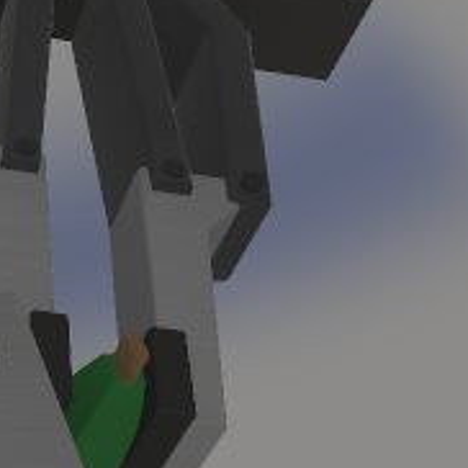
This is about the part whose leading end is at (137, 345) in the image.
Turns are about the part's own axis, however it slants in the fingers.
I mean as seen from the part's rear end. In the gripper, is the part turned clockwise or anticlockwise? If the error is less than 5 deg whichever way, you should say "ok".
Clockwise
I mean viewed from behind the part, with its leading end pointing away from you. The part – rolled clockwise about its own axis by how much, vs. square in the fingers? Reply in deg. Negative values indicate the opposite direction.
15
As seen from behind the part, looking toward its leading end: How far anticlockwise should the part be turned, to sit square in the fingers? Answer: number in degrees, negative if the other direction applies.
15
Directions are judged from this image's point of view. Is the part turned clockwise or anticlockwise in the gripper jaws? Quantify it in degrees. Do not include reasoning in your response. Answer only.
Anticlockwise, 15 deg
